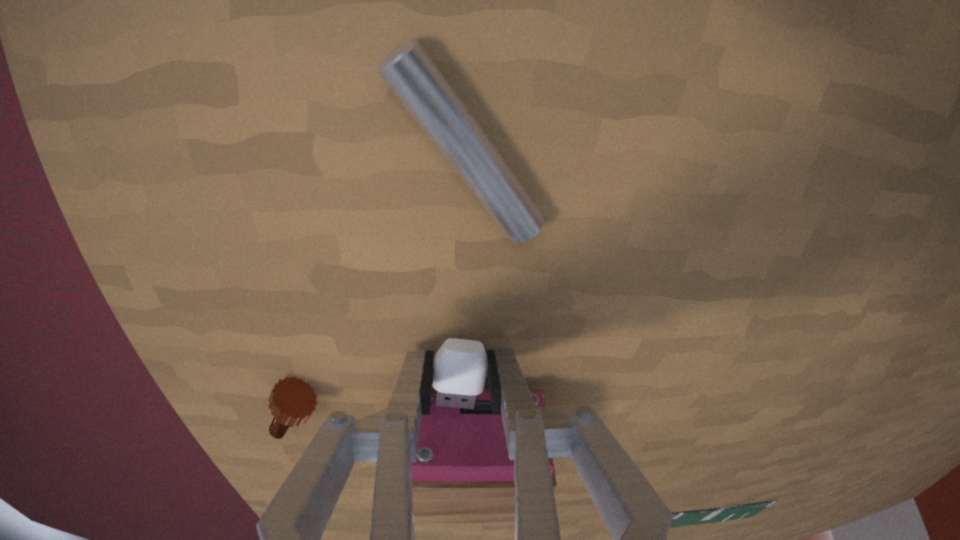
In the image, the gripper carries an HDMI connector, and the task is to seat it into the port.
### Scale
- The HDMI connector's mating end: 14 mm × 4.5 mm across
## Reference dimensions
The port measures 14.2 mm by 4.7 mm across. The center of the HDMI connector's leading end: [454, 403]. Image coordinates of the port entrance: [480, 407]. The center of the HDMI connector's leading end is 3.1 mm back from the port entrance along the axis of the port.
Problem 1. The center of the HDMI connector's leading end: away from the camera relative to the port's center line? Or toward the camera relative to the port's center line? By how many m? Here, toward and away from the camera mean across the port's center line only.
0.0024 m toward

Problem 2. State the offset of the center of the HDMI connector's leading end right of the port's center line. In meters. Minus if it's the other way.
-0.0099

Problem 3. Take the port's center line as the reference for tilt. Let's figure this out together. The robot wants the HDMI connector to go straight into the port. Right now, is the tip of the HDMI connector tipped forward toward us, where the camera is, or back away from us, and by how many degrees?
Forward toward us, 16 degrees.

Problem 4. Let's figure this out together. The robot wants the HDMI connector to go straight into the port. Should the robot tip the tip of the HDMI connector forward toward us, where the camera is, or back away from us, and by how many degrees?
Back away from us, 16 degrees.
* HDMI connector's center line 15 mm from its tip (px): [459, 372]
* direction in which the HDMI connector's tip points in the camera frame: [-0.15, 0.88, 0.44]
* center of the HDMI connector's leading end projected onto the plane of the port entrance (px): [454, 408]
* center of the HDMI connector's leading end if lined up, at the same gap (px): [481, 402]
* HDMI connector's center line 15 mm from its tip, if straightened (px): [457, 381]
